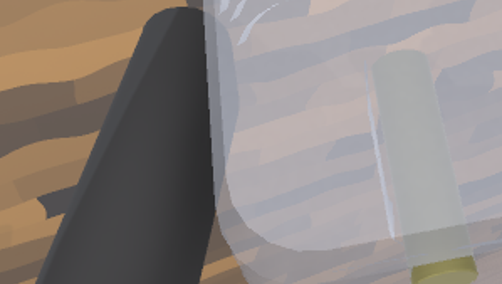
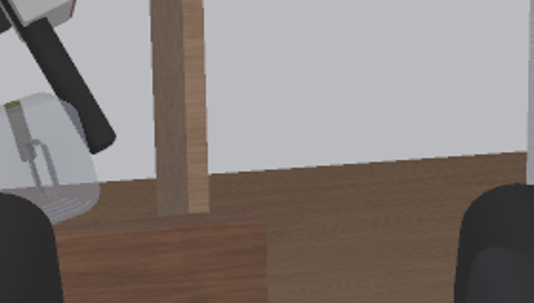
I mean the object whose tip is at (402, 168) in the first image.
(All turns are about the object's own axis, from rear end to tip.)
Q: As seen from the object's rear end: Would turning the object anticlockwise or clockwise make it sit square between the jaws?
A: clockwise
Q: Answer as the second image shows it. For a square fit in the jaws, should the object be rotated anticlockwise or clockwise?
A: anticlockwise
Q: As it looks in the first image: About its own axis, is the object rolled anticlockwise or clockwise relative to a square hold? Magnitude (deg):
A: anticlockwise, 9.8°
